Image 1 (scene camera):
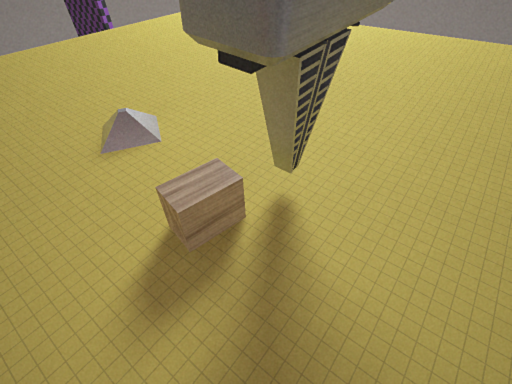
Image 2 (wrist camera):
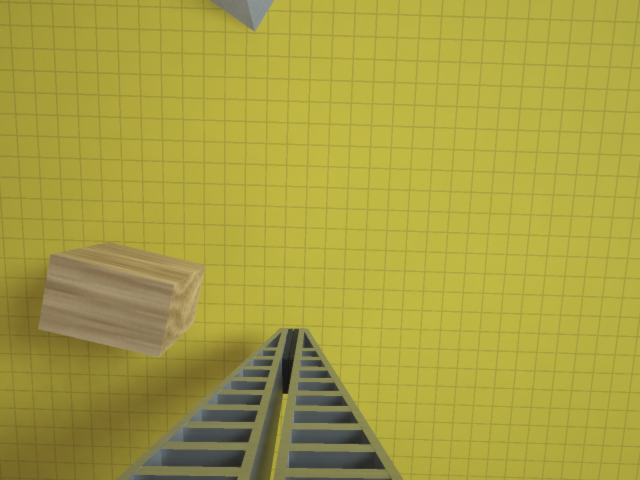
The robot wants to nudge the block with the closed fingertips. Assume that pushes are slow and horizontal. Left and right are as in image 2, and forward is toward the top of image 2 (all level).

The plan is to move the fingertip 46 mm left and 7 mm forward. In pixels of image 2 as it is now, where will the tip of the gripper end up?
(174, 325)

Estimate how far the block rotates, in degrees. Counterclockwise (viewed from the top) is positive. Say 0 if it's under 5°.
-9

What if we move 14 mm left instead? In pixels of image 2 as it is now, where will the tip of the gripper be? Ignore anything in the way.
(256, 343)

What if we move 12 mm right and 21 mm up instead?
(325, 369)

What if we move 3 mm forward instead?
(293, 336)
